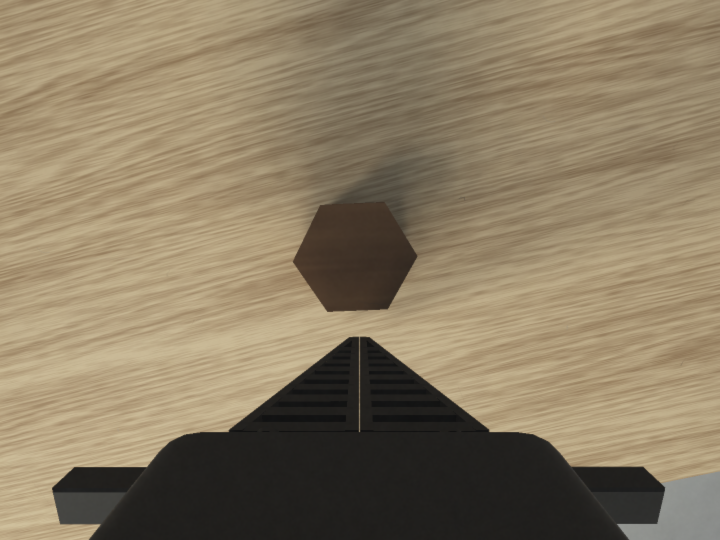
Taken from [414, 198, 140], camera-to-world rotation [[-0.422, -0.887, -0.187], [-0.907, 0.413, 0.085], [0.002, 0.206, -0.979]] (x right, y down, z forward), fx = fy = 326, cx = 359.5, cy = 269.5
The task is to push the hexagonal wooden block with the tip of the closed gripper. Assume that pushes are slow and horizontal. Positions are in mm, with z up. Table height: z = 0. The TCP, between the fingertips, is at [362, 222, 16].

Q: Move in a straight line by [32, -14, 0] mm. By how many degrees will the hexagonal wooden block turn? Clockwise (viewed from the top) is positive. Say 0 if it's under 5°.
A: 0

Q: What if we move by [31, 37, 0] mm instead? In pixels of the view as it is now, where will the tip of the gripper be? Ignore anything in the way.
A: [242, 316]

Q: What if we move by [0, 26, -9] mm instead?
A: [306, 360]
